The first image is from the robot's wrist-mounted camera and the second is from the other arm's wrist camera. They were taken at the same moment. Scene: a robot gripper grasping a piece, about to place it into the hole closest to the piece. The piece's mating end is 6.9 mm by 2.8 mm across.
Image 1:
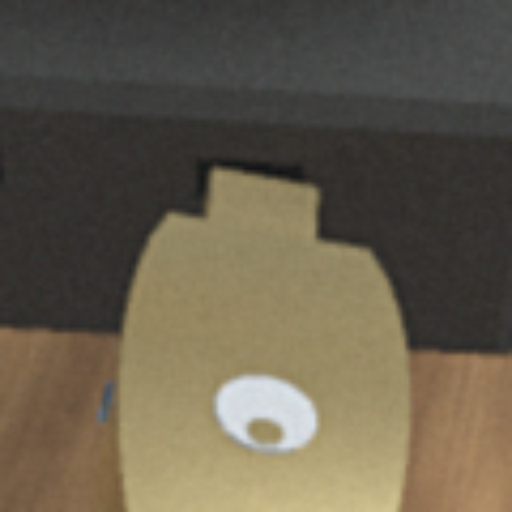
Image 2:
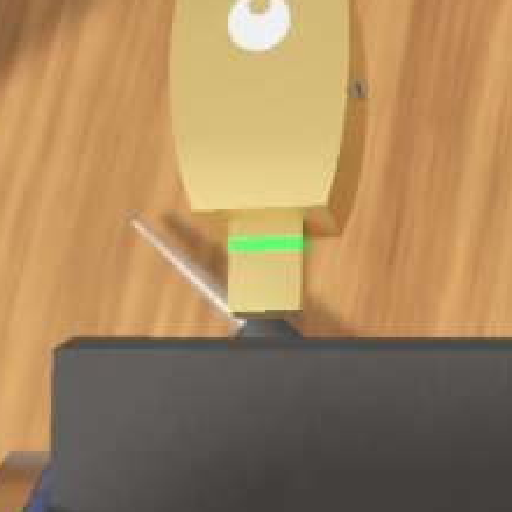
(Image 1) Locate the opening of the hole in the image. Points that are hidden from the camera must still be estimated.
(250, 184)
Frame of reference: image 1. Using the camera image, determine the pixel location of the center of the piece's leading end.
(260, 193)
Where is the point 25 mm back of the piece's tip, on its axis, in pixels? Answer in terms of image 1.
(247, 466)
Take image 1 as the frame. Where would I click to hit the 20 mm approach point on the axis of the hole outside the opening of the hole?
(242, 379)
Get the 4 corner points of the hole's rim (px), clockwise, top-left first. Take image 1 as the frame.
(196, 161), (307, 168), (304, 207), (195, 200)
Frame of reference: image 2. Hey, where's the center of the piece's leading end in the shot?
(267, 314)
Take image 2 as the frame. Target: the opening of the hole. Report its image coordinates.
(275, 348)
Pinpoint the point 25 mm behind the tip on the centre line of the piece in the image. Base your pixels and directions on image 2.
(272, 64)
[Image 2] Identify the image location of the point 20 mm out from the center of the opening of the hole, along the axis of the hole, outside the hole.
(276, 144)
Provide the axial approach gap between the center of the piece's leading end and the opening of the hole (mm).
3.0 mm
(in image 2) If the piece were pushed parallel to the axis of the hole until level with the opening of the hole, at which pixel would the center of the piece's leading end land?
(266, 345)
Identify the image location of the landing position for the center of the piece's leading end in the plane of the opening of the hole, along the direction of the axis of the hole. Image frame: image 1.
(261, 167)
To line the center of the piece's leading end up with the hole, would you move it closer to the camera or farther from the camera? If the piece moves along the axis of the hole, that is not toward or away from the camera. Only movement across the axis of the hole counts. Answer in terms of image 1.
farther
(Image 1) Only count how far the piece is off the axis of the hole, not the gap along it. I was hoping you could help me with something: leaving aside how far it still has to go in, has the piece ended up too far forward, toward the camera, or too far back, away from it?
forward
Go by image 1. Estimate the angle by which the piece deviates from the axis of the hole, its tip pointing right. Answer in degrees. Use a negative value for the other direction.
+1
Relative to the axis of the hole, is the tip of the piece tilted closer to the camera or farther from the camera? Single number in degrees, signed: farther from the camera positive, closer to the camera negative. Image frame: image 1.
-3
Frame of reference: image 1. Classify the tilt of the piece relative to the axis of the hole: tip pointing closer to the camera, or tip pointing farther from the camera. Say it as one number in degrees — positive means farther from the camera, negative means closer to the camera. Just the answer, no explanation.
-3
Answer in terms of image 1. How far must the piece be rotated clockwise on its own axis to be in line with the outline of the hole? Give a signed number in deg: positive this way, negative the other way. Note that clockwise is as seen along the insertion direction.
-9
